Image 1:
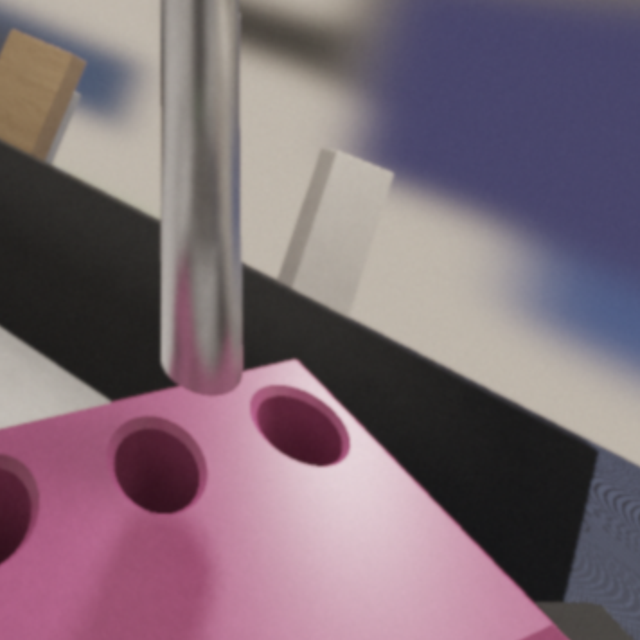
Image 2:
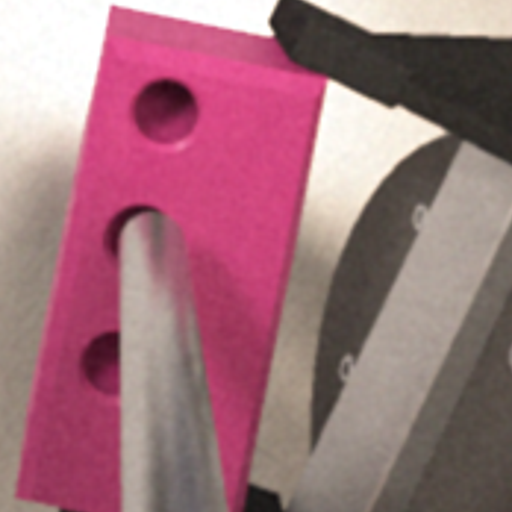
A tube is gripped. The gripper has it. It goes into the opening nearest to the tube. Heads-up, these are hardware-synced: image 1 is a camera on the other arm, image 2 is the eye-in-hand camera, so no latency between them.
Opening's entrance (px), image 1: x=156, y=460
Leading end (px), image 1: x=201, y=363
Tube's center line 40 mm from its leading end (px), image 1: x=199, y=46
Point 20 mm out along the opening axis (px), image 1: x=155, y=296
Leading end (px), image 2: x=152, y=245
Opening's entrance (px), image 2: x=141, y=241
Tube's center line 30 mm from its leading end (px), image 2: x=167, y=427
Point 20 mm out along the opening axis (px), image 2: x=146, y=336
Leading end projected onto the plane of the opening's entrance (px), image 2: x=149, y=203
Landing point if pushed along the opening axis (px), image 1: x=201, y=448

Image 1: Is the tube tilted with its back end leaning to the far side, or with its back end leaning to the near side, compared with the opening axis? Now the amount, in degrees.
0°

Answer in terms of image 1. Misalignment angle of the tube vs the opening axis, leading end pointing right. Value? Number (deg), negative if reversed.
0

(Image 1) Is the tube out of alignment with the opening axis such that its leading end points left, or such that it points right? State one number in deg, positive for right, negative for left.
0

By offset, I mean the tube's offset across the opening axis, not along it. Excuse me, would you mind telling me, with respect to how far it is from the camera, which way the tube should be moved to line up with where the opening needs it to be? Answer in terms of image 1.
Nearer the camera

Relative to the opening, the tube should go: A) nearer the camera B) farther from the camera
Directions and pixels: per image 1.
A
